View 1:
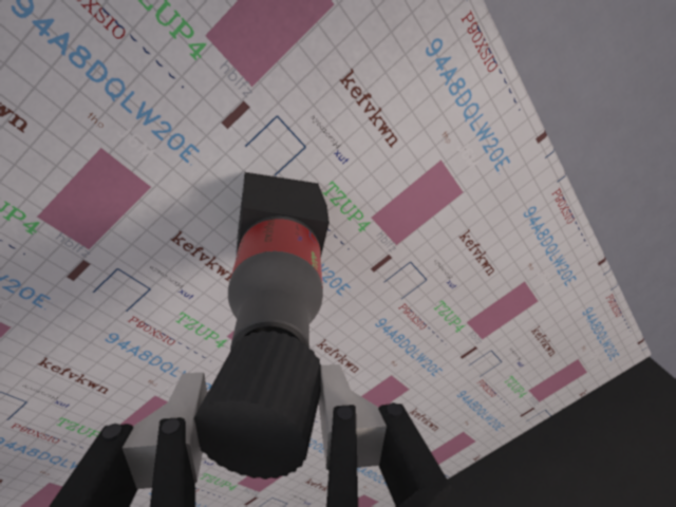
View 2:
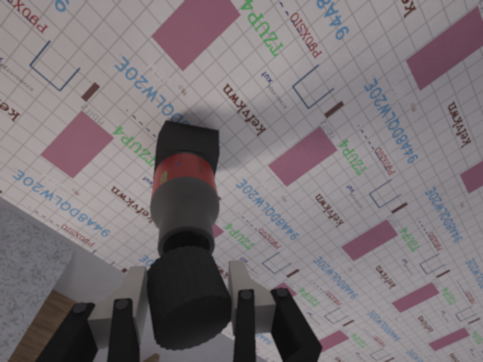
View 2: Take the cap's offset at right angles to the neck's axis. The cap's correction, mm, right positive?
3.0 mm

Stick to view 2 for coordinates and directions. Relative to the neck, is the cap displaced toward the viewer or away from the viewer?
Away from the viewer

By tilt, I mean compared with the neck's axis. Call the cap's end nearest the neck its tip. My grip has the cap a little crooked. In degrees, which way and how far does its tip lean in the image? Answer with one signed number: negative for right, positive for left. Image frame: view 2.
12°

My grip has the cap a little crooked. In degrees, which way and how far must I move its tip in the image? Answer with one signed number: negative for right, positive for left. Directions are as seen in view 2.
-12°

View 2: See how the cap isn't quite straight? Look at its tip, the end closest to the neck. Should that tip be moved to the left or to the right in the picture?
Right
